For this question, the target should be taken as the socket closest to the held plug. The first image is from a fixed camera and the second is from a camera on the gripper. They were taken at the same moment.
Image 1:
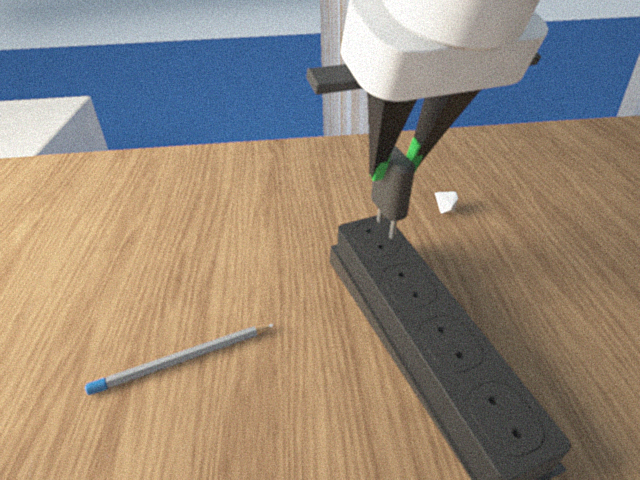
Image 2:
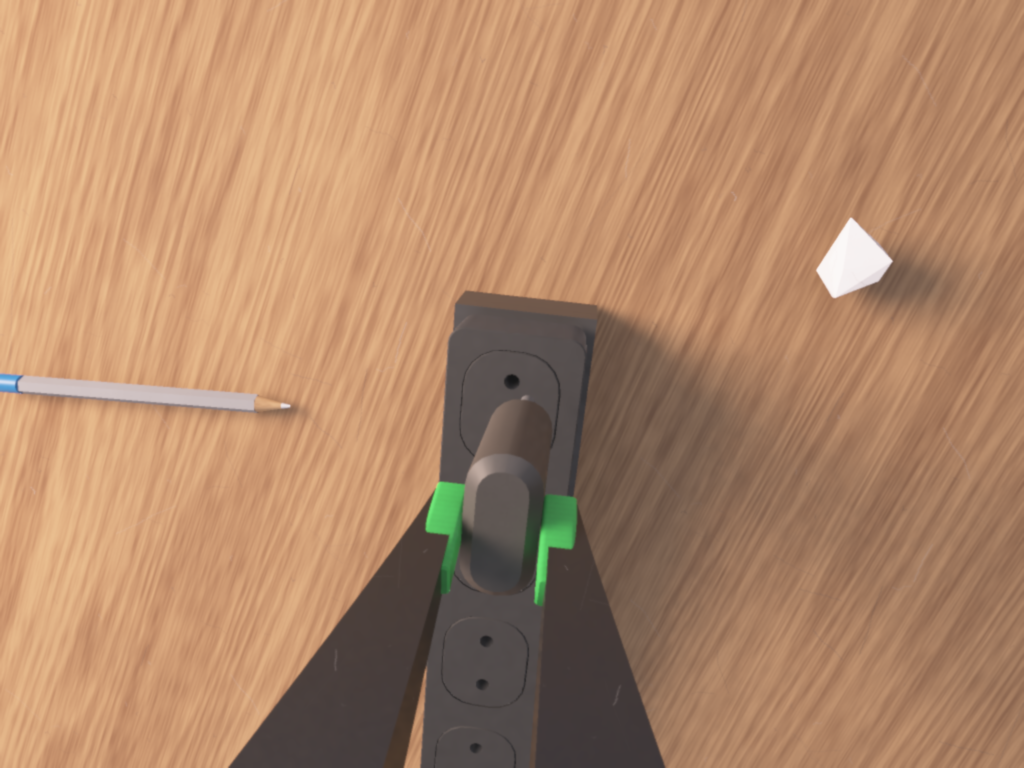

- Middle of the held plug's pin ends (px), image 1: (385, 229)
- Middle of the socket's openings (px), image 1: (375, 238)
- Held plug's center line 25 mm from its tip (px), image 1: (389, 201)
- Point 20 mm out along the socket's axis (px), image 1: (377, 217)
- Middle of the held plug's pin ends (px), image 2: (524, 431)
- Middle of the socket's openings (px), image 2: (509, 410)
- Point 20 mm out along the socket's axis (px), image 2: (501, 432)
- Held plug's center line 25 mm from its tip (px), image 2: (516, 463)
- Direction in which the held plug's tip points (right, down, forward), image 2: [0.10, -0.29, 0.95]
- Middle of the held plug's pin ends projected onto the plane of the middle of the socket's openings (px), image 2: (527, 420)
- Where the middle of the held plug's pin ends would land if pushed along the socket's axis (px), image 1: (384, 239)
